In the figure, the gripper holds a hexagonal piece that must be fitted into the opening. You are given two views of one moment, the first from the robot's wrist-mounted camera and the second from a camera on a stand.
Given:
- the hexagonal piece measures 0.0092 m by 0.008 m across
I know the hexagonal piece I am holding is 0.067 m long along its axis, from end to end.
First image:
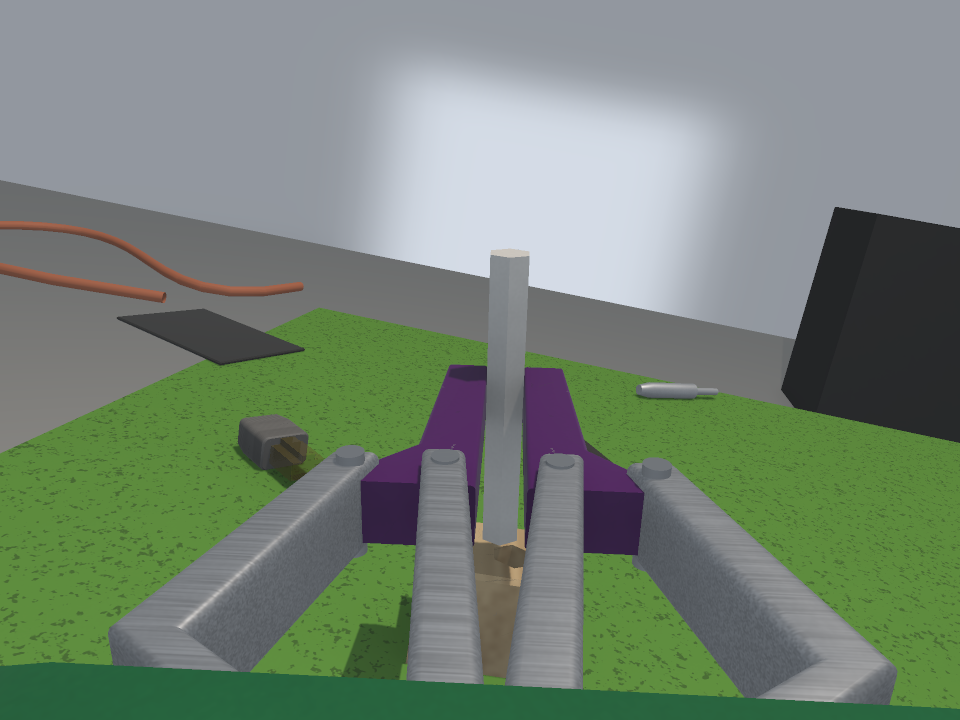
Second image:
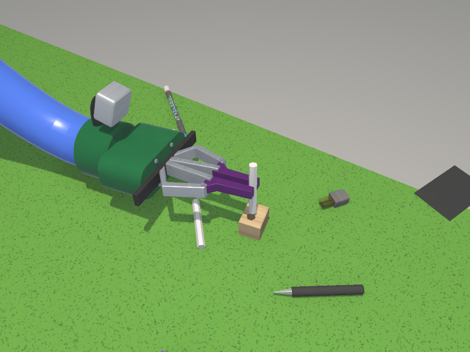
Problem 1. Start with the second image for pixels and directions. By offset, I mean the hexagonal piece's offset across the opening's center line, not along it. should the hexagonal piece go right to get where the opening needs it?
no
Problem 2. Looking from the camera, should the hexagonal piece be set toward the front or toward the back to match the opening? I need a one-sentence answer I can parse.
It should be set toward the front.
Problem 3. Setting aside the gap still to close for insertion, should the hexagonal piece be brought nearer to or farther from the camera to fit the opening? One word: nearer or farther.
nearer
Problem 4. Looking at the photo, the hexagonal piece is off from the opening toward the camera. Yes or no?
No
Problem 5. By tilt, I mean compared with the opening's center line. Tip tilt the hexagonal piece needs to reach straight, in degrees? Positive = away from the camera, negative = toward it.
+9°
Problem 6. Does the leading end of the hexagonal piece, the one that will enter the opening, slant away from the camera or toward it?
toward
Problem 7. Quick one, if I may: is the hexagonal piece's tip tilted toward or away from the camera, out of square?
Toward
